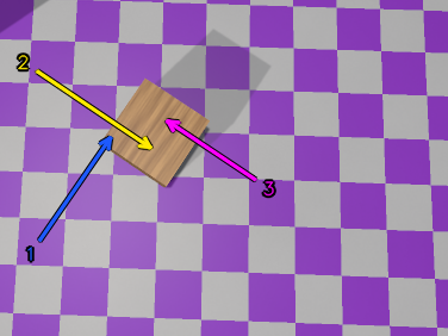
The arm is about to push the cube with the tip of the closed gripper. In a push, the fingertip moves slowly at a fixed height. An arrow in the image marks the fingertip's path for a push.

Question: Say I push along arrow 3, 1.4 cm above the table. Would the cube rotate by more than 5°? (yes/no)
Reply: yes
